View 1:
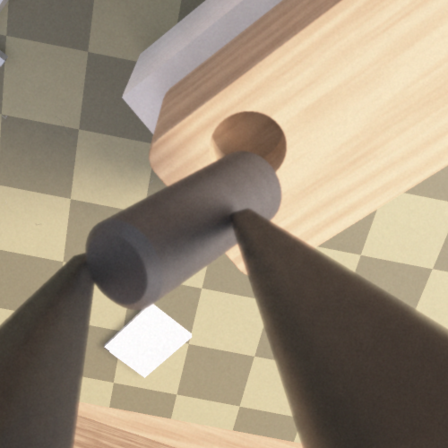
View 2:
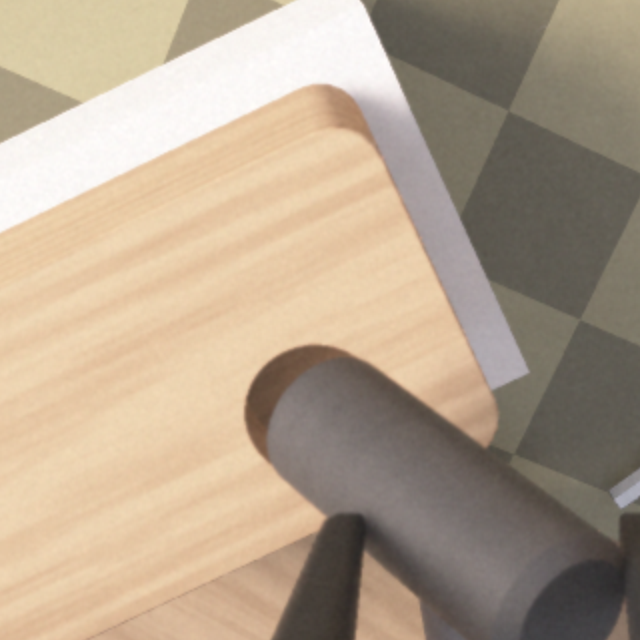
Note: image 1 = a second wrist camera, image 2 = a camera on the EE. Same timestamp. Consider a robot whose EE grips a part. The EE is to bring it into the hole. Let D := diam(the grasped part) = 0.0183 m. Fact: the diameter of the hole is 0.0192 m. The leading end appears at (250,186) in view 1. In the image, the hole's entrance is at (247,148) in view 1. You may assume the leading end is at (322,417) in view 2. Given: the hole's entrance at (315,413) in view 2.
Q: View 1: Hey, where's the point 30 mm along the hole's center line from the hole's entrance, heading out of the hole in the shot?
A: (249,200)
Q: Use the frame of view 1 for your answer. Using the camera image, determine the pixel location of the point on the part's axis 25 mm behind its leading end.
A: (192,222)
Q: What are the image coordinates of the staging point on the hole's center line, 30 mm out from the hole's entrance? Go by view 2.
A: (326,493)
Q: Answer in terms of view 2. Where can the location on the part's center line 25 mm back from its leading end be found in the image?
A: (435,508)
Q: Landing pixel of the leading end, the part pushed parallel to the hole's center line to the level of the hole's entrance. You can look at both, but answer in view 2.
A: (317,384)
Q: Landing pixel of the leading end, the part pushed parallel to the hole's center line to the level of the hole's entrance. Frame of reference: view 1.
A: (249,163)
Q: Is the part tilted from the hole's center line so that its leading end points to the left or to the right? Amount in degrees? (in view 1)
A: 30° right
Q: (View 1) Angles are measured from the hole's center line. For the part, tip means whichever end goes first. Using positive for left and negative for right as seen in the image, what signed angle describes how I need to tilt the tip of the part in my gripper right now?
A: 30°
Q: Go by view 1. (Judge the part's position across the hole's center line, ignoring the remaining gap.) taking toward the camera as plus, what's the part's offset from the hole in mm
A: -4 mm
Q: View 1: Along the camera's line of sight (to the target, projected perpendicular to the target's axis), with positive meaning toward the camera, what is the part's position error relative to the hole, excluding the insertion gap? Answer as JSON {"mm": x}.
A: {"mm": -4}
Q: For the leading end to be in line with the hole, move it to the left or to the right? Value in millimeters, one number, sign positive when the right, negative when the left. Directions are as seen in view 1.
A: 0
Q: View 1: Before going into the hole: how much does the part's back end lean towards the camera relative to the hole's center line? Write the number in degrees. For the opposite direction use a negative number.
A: 6
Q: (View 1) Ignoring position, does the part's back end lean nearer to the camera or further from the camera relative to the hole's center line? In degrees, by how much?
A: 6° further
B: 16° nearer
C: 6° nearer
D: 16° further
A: C
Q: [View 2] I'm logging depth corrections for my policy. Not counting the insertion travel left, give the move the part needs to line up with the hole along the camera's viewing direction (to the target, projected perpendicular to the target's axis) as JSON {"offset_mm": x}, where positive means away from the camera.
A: {"offset_mm": 4}
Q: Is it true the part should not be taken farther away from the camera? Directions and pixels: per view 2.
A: No
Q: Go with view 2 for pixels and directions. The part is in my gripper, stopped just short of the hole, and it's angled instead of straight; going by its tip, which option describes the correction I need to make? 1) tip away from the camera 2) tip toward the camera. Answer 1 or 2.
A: 1
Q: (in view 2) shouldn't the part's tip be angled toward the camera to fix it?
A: no
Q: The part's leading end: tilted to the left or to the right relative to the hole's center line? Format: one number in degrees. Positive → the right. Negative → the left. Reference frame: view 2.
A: -27
